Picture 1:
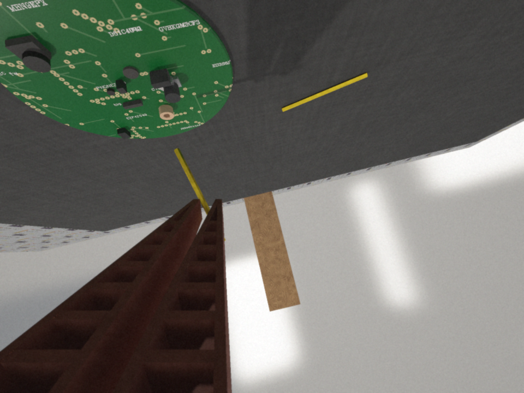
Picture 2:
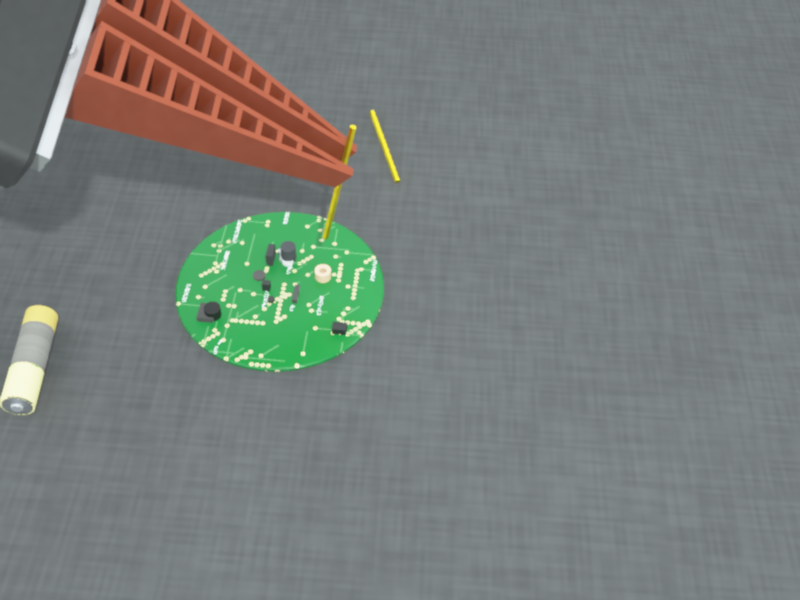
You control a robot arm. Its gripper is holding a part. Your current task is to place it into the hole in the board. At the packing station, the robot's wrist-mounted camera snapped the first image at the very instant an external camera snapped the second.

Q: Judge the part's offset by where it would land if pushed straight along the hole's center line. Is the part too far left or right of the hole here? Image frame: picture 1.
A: right
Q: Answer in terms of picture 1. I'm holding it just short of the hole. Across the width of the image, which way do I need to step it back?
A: To the left.
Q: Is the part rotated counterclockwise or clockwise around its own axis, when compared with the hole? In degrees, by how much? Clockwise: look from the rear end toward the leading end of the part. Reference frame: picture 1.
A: Unclear from this view: probably between 25 degrees clockwise and 16 degrees counterclockwise. A closer look or another angle would help.
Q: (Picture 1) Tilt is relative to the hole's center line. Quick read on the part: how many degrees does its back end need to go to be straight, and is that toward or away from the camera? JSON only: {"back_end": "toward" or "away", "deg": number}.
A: {"back_end": "toward", "deg": 7}
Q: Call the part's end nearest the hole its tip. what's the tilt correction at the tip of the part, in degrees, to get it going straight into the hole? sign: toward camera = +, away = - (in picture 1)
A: -7°
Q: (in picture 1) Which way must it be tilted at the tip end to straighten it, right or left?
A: right
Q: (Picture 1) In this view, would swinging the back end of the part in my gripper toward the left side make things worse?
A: No
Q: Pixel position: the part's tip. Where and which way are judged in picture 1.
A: (176, 149)
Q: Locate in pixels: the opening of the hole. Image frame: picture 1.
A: (167, 116)
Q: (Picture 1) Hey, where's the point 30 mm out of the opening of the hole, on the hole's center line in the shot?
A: (175, 163)
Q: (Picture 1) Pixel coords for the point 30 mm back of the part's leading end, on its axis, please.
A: (200, 196)
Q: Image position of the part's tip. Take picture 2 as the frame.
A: (325, 238)
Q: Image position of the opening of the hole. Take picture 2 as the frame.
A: (322, 270)
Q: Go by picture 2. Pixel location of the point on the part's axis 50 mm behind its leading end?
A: (348, 144)
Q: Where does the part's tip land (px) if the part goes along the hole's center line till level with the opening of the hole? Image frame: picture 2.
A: (326, 267)
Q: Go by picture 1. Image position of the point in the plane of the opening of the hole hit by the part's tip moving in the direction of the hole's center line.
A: (170, 116)
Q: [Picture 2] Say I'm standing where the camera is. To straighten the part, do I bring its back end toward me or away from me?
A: Toward
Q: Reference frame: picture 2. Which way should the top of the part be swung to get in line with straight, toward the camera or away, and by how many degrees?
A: Toward the camera, 12°
